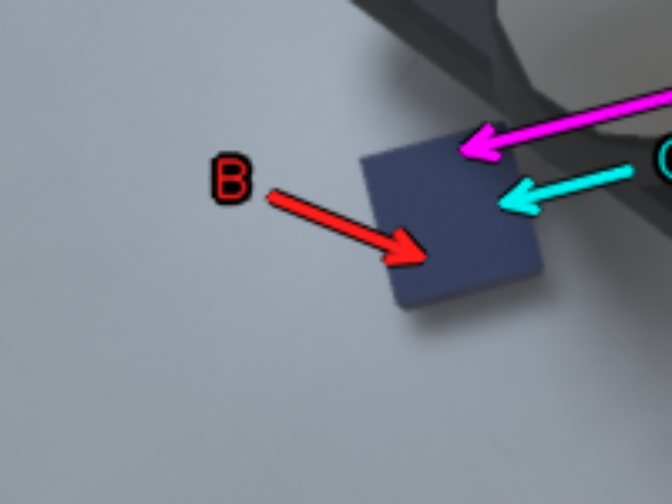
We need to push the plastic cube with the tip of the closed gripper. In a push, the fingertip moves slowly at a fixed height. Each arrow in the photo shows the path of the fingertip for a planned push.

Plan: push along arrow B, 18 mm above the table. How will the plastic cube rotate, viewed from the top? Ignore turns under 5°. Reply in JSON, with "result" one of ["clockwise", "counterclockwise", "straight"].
{"result": "counterclockwise"}
